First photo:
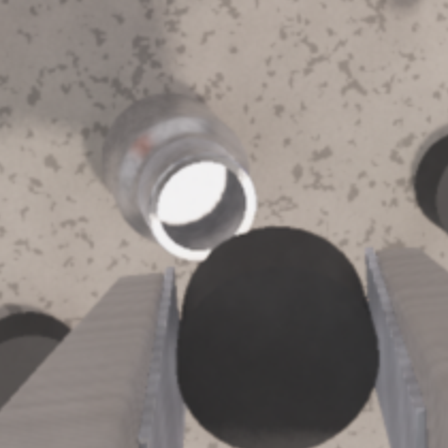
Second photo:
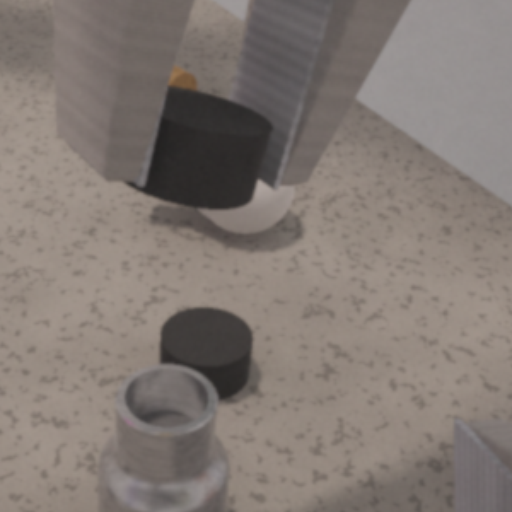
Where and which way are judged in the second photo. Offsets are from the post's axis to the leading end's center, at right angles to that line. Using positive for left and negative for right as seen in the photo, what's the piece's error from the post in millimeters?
-0.9 mm

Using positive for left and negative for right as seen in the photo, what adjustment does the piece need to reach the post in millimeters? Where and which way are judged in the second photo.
+0.9 mm

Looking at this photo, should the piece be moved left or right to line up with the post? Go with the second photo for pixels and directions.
It should be moved left.

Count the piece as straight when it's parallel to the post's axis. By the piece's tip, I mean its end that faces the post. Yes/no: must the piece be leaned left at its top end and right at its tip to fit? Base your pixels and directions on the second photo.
yes

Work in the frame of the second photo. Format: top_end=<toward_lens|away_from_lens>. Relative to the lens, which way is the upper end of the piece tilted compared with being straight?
top_end=away_from_lens
